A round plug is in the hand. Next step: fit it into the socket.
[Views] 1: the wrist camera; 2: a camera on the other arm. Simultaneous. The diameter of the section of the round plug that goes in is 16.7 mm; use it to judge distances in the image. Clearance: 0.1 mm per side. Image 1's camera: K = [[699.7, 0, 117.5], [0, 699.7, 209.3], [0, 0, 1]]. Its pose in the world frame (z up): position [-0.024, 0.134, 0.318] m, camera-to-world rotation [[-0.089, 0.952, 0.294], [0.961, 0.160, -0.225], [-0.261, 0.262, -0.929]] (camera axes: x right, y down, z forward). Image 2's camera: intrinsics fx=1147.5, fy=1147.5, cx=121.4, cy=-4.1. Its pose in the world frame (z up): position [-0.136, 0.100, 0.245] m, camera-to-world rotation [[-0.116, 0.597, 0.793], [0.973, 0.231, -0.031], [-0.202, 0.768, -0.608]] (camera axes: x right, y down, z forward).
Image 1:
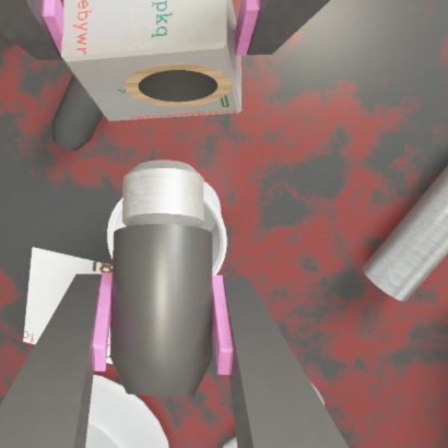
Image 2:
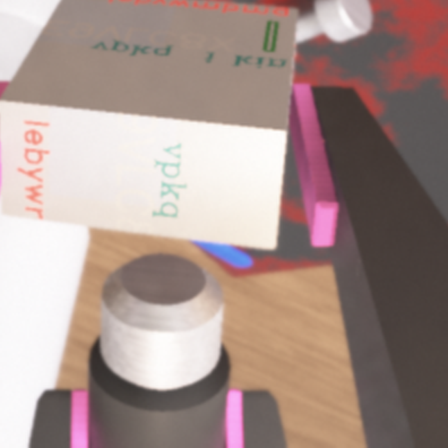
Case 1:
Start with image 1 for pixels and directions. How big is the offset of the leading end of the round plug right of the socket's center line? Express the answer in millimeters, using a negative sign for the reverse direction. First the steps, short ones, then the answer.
Tip at (163, 168), socket at (177, 86)
Gap along the axis ≈ 17.9 mm
Pushed straight in, it lands at (164, 88)
Its miss has a component of 12.9 px left
Scale that way ≈ 4.7 px/mm
Offset = 12.9 / 4.7 = 2.7 mm
So: -2.7
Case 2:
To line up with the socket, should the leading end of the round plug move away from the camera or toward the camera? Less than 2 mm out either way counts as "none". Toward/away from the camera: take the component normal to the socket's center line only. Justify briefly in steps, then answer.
Image 1: tip at (163, 168), socket at (177, 86)
Image 2: tip at (163, 278), socket at (189, 167)
Let g be the gap along the axis, d the offset away from image 1's camera, and s the offset to the right in image 1
s ≈ -2.8 mm
In image 1 it looks 16.7 mm out along the axis: 0.92 g + 0.4 d = 16.7
In image 2 it looks 15.1 mm out along the axis: 0.86 g - 0.51 d - 0.04 s = 15.1
Solving: g = 17.8 mm, d = 0.7 mm
So: none
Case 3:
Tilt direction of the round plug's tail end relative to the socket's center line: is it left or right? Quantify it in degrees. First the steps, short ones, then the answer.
Tip at (163, 168)
30 mm back along its center line: (161, 313)
If it were straight, that would be at (161, 313)
The difference has a component of 0.0 px right
At about 5.06 px/mm, that's 0.0 / 5.06 = 0.0 mm
Its tail end leans asin(0.0 / 30) = 0° that way
So: 0°
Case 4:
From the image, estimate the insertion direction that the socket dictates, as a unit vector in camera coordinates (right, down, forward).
[0.03, -0.97, 0.23]
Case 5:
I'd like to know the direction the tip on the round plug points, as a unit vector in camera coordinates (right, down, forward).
[0.03, -0.97, 0.23]
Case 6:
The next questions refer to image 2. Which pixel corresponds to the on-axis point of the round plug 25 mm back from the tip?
(156, 421)
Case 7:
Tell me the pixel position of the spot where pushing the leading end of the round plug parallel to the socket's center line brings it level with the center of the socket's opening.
(167, 164)
